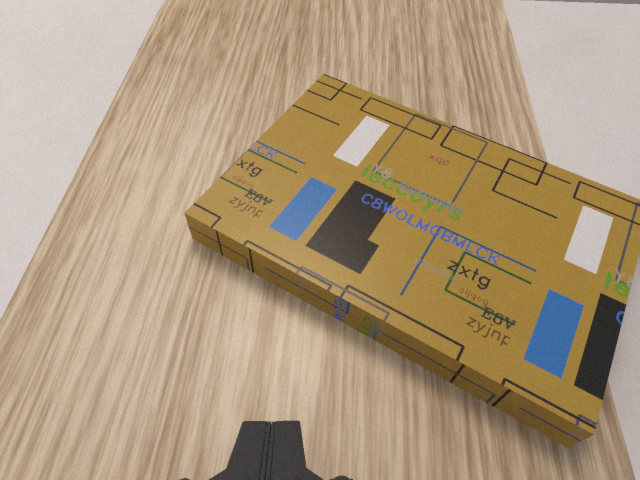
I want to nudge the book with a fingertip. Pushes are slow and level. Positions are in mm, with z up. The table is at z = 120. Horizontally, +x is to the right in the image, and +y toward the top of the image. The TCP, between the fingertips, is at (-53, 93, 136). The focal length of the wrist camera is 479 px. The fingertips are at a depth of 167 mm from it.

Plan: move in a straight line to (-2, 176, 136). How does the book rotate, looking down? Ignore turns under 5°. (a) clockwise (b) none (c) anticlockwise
b

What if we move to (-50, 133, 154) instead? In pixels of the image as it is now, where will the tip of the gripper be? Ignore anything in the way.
(284, 322)

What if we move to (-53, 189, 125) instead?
(284, 243)
